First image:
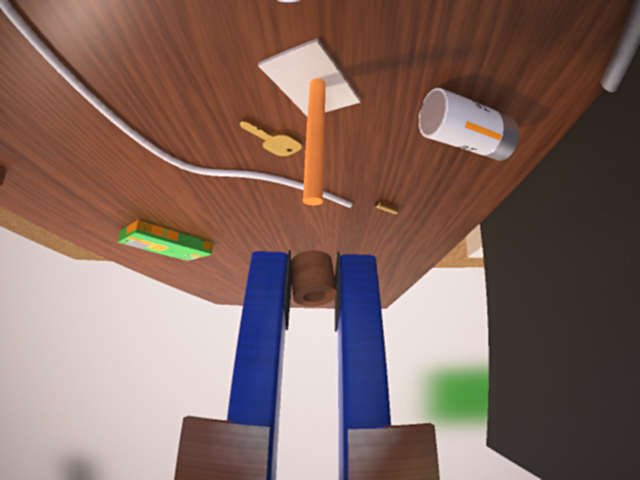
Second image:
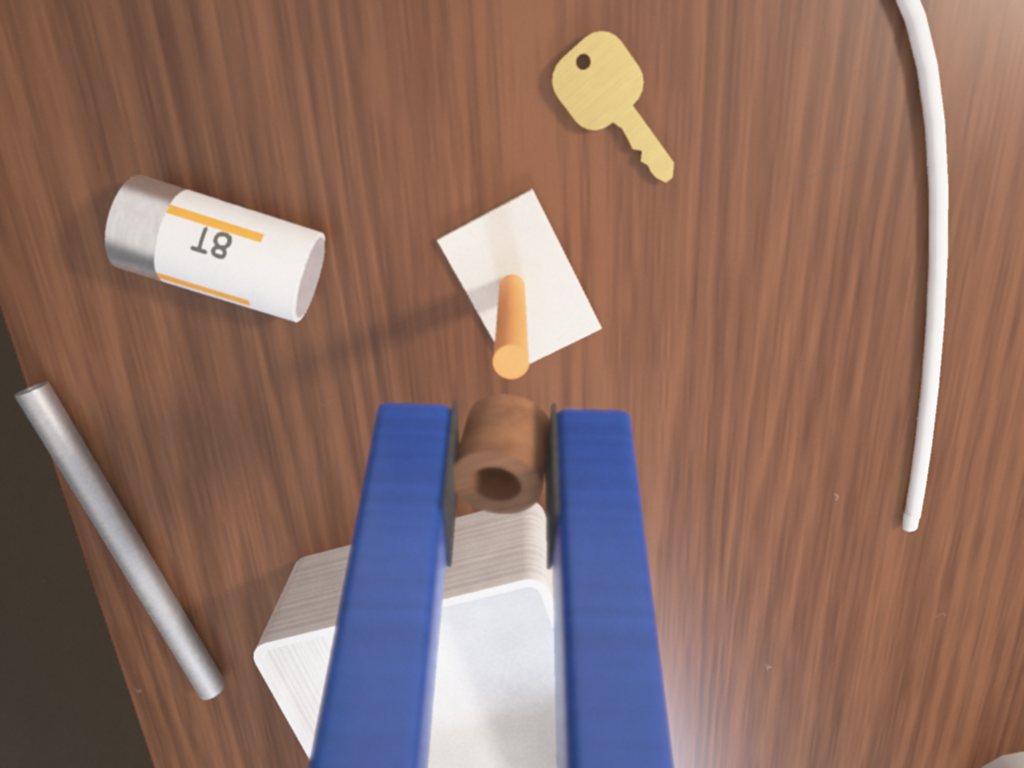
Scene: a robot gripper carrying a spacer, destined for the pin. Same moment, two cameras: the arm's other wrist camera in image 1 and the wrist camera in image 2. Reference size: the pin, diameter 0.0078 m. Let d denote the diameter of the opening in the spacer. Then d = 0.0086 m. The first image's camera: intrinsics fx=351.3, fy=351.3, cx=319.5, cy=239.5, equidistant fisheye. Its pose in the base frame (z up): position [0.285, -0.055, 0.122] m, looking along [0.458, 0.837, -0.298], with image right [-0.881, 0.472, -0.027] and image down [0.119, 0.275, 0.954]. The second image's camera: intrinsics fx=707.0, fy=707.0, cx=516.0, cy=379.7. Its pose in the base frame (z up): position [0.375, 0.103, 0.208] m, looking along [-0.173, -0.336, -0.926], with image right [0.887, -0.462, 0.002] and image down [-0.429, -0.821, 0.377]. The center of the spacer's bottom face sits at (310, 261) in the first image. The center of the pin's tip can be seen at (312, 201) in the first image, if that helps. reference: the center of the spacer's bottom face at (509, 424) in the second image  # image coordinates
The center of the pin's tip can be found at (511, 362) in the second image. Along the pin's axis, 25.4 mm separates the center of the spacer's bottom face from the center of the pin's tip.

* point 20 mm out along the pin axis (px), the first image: (311, 249)
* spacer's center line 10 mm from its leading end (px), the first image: (313, 285)
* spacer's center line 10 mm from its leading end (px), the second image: (500, 465)
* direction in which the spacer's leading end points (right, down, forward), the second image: [0.15, -0.65, 0.75]
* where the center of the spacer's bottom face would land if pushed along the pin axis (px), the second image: (510, 373)
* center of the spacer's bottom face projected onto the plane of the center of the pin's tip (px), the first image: (313, 198)
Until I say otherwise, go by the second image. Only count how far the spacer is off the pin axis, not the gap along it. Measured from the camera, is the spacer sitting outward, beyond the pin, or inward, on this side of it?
Outward
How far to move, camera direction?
2.7 mm toward the camera.
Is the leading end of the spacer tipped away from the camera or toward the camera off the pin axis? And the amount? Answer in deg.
toward, 18.7°
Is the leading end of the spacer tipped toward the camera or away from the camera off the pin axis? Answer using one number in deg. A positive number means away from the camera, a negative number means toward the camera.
-18.7
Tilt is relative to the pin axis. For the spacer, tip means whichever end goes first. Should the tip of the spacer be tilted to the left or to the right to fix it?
The tip should be tilted to the left.
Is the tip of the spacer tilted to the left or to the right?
The tip is tilted to the right.
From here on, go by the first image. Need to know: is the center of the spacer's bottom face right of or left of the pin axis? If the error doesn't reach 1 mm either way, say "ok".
ok
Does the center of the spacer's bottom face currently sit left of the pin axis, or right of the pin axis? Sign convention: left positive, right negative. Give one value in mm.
-0.1
